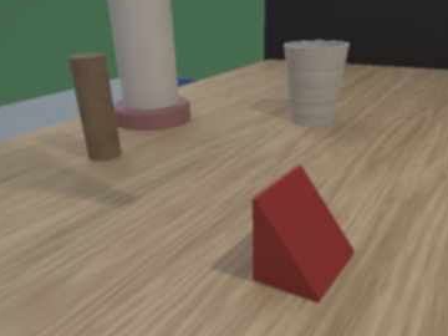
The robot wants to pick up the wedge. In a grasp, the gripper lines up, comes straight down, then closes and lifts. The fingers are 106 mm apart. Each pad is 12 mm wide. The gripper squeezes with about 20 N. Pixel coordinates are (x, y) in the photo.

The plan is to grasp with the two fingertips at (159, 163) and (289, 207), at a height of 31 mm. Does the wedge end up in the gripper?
No
